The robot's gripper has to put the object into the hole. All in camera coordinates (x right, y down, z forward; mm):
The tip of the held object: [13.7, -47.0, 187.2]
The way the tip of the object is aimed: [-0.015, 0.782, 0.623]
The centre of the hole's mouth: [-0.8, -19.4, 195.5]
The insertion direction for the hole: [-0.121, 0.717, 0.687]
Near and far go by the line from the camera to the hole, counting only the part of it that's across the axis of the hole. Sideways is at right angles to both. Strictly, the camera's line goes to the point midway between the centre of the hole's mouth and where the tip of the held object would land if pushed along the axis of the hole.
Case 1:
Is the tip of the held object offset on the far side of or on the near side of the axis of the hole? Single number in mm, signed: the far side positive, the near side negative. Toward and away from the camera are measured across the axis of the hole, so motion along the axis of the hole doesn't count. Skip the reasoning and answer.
14
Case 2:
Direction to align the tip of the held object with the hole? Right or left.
Left
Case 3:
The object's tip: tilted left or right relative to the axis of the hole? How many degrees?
Right, 7°
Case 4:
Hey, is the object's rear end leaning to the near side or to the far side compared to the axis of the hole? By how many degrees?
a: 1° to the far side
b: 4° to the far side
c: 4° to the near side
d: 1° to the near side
b
